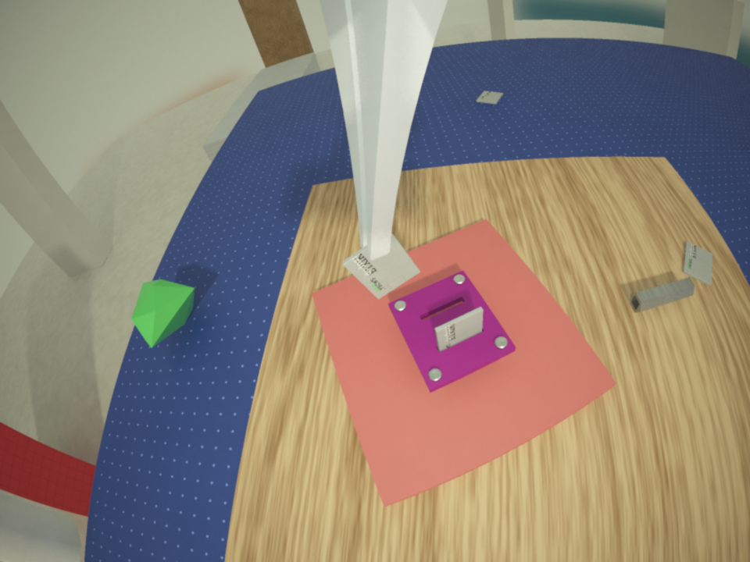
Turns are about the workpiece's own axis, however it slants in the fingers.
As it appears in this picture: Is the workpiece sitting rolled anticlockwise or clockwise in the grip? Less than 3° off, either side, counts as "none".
clockwise
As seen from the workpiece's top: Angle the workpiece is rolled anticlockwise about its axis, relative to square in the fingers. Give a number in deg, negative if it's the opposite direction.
-9
